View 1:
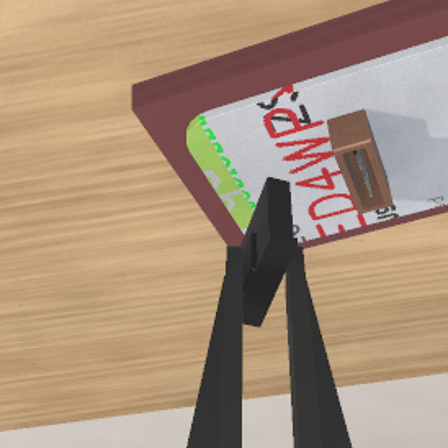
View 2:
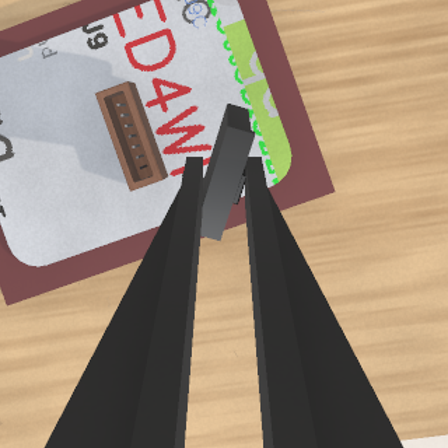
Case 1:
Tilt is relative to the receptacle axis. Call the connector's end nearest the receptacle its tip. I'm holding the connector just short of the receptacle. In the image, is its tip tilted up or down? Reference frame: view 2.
Up

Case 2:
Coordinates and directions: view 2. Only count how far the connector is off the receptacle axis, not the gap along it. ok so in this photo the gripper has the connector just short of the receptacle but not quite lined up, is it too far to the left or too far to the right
too far to the right

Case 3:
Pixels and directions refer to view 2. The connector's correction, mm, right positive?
-26.3 mm

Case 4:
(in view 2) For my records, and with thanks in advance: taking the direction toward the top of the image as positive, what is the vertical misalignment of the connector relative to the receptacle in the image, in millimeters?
-3.0 mm

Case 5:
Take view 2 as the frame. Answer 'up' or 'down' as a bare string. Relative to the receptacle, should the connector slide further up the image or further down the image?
up

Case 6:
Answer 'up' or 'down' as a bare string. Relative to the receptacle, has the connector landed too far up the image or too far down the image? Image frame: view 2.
down

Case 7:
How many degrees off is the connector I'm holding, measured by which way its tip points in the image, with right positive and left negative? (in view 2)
-4°

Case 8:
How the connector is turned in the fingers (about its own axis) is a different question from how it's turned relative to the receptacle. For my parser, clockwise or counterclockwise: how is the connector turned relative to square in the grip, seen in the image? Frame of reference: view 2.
clockwise

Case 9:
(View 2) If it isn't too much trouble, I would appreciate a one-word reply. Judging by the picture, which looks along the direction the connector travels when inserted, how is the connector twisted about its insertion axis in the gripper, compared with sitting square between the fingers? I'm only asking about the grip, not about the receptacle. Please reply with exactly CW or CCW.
CW

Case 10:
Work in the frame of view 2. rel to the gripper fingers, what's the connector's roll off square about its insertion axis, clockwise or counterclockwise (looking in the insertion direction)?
clockwise

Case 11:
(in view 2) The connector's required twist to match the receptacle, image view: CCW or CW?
CCW

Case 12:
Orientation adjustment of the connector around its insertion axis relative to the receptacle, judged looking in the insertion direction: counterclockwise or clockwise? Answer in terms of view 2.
counterclockwise
